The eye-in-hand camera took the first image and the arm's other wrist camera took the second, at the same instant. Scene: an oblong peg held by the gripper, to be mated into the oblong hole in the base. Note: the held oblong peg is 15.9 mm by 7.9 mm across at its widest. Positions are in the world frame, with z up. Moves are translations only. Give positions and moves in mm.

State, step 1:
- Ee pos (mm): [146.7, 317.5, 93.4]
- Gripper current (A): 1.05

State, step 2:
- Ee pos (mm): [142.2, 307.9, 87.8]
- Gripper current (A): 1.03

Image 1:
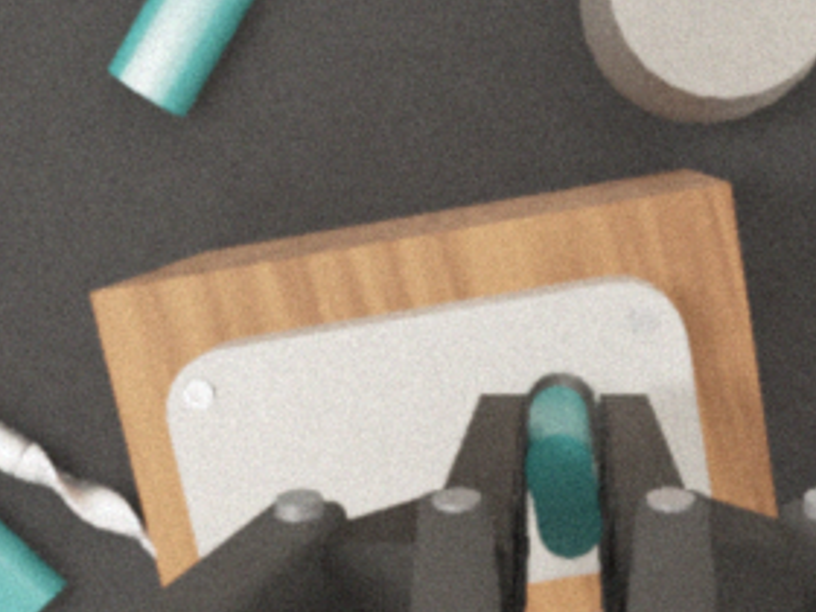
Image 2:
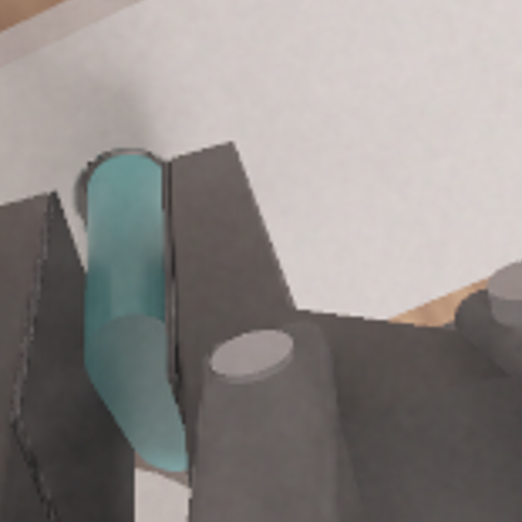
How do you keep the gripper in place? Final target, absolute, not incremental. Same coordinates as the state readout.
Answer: [142.2, 307.9, 87.8]
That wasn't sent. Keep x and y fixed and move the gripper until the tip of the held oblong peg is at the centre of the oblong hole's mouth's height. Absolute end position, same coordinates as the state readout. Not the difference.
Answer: [142.2, 307.9, 87.6]
